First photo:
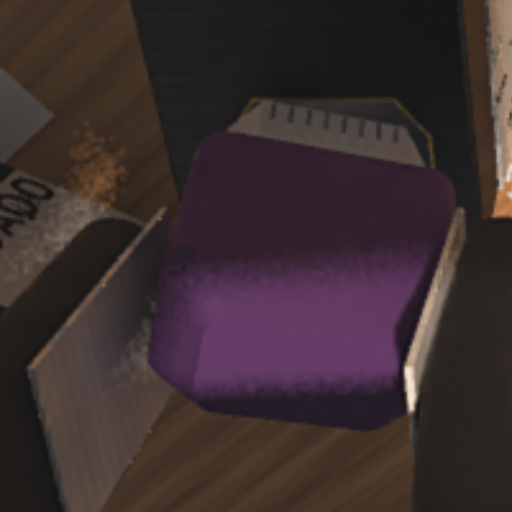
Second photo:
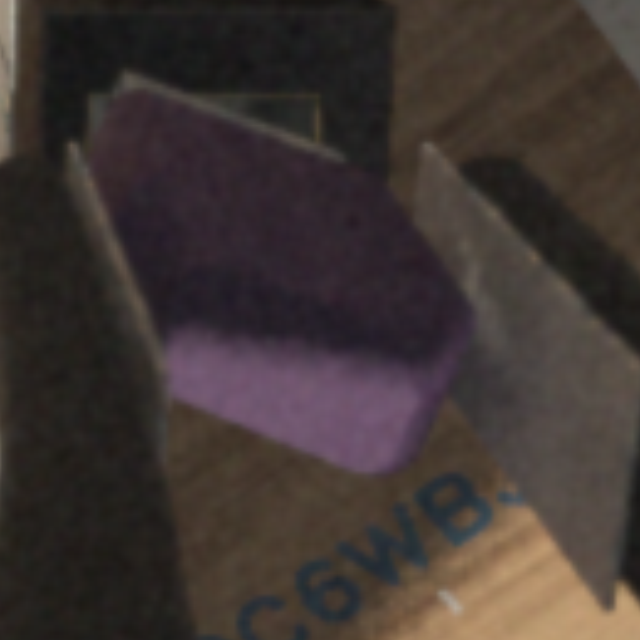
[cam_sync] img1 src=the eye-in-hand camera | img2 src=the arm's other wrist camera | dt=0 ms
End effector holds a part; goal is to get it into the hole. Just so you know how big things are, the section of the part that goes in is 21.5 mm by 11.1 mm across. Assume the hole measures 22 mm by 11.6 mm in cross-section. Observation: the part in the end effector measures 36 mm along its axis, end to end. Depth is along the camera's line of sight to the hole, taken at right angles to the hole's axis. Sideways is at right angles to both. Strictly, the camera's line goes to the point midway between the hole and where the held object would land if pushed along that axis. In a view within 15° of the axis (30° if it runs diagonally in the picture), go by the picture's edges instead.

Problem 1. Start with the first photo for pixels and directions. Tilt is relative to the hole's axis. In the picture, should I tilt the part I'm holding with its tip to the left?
No

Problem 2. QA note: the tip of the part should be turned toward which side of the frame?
Right

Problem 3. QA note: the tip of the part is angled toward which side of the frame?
Left

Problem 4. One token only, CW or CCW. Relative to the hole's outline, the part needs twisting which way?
CCW

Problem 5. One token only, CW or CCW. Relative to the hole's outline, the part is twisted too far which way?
CW
